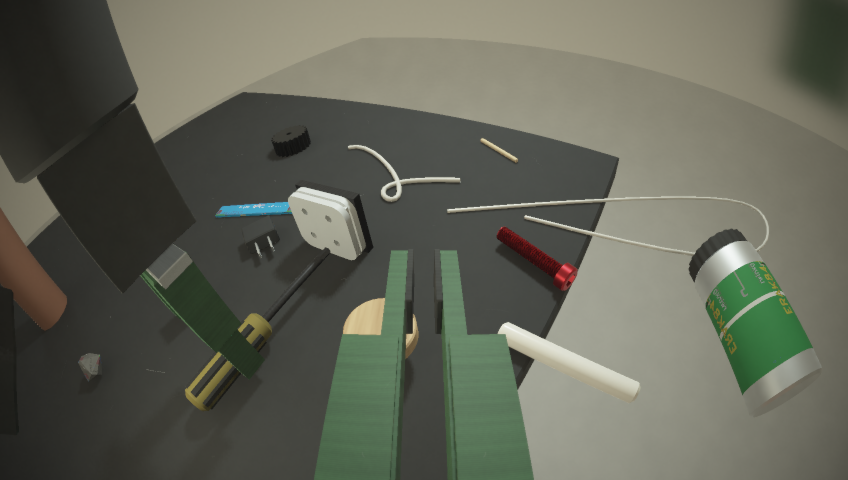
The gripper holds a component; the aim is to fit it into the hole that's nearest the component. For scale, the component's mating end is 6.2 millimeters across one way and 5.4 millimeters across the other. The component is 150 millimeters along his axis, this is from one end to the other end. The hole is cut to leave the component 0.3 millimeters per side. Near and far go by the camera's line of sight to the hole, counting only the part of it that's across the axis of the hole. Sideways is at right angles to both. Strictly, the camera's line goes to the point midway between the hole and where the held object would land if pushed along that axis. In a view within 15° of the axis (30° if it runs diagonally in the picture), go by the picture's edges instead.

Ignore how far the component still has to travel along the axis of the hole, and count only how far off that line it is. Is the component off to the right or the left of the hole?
It's off to the left.
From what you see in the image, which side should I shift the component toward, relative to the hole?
The right
